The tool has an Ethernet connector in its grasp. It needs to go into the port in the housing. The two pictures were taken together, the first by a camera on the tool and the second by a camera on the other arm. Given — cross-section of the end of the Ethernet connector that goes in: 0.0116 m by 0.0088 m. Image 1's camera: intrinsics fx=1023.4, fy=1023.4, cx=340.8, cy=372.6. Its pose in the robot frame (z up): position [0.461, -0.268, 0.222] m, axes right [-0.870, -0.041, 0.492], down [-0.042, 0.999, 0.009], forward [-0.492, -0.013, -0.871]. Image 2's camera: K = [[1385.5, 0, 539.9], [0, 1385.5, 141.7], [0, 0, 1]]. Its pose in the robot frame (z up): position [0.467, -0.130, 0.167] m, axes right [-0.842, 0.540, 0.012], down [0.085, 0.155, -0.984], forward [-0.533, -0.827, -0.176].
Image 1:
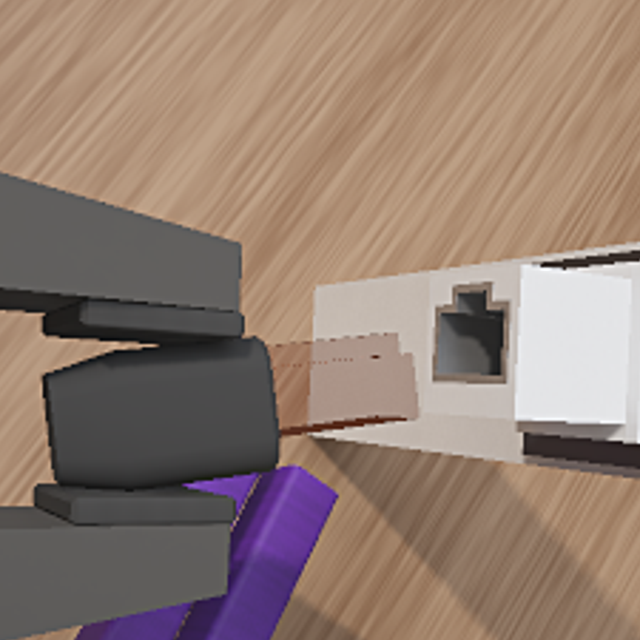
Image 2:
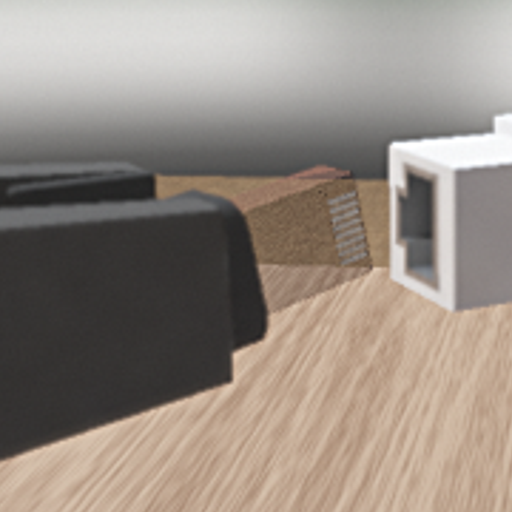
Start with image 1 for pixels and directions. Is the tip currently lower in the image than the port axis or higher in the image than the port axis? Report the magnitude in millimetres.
Lower, 5.2 mm
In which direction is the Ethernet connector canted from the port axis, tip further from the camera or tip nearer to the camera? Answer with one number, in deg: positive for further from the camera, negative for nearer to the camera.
-10.1
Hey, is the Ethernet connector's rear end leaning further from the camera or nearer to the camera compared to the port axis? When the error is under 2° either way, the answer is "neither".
Further
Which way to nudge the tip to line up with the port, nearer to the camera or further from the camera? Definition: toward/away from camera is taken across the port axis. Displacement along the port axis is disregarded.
Further
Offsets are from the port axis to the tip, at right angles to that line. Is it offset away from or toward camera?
Toward
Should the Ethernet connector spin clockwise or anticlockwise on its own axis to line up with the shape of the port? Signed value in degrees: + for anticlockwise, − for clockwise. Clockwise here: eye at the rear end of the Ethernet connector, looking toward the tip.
-1.8
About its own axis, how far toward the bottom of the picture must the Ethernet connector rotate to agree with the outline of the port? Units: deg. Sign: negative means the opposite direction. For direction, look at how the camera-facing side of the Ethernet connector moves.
1.8
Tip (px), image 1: (395, 385)
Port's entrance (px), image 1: (469, 342)
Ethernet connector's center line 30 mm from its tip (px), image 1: (104, 421)
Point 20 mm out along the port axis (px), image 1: (313, 329)
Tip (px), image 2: (347, 217)
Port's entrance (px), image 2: (420, 225)
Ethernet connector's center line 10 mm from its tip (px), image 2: (271, 247)
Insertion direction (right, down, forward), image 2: [0.85, -0.08, 0.52]
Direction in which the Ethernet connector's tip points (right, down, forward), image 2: [0.74, -0.28, 0.61]
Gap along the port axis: 11.8 mm
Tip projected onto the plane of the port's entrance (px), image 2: (441, 206)
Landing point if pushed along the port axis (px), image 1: (485, 390)
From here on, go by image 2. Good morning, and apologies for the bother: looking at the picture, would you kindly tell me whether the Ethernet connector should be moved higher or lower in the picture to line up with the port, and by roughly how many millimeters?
Lower, by 1.9 mm
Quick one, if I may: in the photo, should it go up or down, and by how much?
Down, 1.9 mm
